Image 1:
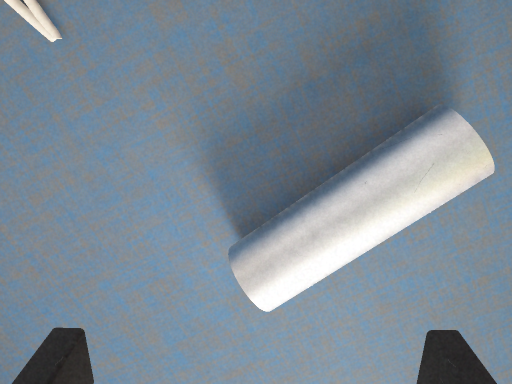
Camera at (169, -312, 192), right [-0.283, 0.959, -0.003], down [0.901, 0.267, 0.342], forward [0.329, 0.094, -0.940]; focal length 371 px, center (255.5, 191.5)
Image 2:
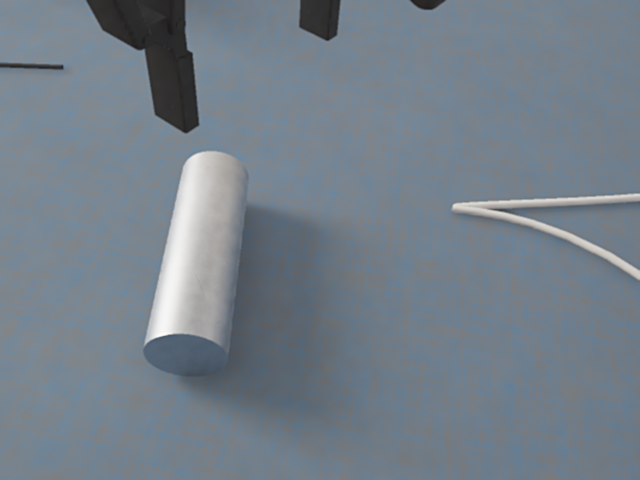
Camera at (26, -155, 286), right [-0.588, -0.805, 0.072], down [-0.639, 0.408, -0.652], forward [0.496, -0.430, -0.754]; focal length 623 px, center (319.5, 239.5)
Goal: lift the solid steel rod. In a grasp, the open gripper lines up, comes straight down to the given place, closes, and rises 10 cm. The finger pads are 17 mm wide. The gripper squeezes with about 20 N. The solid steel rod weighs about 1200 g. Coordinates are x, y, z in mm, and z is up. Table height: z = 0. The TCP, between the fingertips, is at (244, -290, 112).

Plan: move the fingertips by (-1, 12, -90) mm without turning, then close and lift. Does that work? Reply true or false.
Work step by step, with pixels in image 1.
Open fingertips: (190, 224) and (370, 225)
Their height above the table: 21 mm
Way in: a finger hits the solid steel rod at (385, 223).
Answer: false

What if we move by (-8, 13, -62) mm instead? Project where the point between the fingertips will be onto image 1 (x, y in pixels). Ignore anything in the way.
(290, 239)

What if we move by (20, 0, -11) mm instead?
(237, 378)

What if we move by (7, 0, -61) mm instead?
(250, 263)
